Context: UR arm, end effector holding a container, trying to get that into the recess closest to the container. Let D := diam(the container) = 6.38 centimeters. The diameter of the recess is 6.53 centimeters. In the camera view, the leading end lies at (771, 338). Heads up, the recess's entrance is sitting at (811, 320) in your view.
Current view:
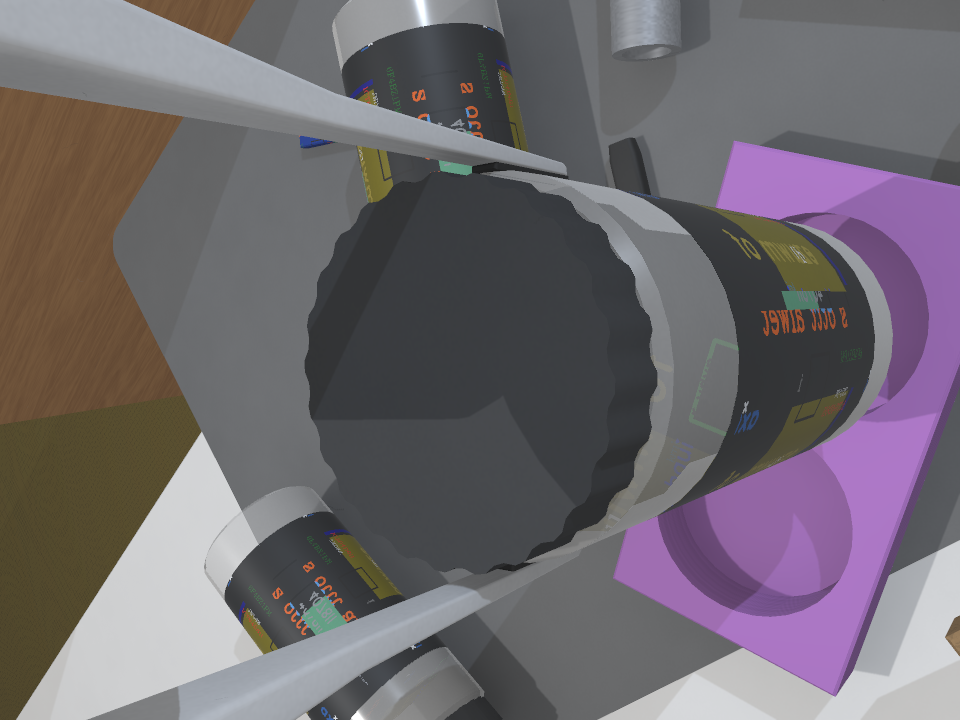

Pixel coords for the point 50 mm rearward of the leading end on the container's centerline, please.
(695, 346)
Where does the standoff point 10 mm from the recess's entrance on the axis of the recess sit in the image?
(801, 322)
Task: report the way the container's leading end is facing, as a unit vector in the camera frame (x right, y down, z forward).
[0.61, -0.06, 0.79]
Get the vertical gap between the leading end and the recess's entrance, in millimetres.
33.1 mm
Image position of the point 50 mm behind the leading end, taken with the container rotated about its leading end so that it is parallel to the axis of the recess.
(699, 356)
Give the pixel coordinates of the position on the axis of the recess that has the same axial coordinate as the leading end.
(775, 328)
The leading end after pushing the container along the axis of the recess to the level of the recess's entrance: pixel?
(807, 328)
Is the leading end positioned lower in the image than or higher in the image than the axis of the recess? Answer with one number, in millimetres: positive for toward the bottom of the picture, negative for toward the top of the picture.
2.2
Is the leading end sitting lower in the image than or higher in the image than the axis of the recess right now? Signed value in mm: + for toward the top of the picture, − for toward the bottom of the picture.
-2.2
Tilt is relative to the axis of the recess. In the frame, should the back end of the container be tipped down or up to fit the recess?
down
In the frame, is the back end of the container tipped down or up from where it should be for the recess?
up
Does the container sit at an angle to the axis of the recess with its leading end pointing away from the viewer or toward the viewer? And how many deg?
0 degrees
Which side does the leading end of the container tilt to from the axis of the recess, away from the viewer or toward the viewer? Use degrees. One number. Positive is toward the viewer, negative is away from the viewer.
0
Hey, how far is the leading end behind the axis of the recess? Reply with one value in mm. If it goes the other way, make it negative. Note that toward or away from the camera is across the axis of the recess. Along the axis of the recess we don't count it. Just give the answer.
1.9
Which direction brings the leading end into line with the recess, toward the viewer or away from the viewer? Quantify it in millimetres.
Toward, 1.9 mm
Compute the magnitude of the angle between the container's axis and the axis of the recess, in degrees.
3 degrees
